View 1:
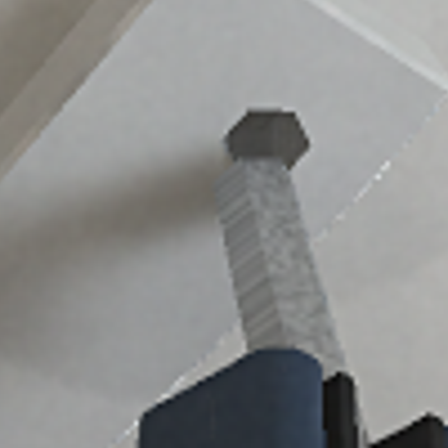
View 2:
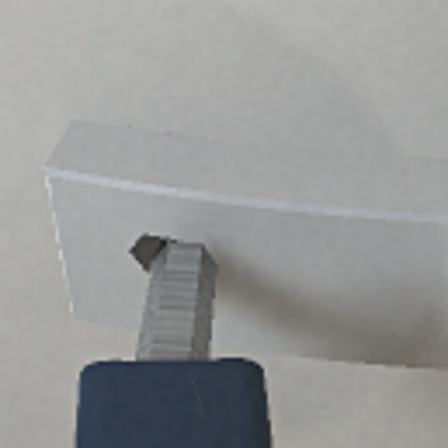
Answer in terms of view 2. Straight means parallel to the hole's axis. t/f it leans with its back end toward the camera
true
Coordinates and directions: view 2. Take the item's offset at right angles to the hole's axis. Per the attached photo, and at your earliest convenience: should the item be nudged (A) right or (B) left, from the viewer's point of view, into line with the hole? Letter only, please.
B
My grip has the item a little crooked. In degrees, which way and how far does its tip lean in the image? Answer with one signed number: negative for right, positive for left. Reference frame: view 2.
8°
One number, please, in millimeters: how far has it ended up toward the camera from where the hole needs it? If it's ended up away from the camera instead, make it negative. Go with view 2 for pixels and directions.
+2 mm
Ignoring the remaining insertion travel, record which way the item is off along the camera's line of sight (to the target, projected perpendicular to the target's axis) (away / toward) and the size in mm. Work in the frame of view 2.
Toward, 2 mm
